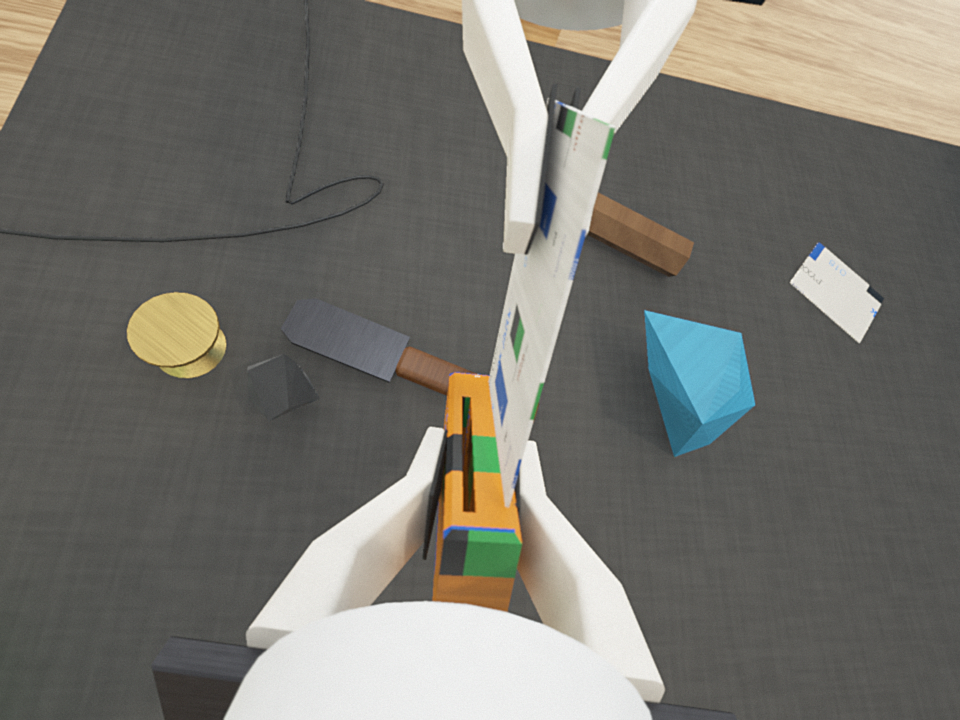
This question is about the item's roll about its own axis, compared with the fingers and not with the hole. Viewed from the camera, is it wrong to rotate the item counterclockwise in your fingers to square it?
Yes

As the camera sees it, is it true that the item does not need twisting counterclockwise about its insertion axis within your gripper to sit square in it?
Yes

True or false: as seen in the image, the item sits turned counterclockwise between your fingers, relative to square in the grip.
True

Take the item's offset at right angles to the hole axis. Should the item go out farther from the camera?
No

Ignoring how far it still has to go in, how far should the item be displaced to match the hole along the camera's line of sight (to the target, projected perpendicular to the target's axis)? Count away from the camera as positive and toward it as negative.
-1.1 mm

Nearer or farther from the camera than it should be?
farther

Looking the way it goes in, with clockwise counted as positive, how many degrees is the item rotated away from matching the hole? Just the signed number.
-2

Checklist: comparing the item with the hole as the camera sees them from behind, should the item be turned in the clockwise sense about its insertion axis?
Yes

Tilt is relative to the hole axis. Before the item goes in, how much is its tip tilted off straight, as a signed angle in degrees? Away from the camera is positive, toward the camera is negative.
+6°

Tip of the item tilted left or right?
Left

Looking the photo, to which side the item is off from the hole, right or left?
Right

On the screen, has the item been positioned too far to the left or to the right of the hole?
It has been positioned too far to the right.
